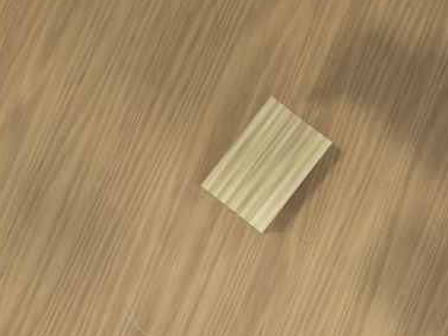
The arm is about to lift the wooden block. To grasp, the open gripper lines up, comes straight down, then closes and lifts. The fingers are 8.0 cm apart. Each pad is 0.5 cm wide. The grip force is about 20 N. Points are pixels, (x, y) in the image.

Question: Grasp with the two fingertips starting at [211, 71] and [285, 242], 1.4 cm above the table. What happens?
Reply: It's held firmly, and lifts cleanly.
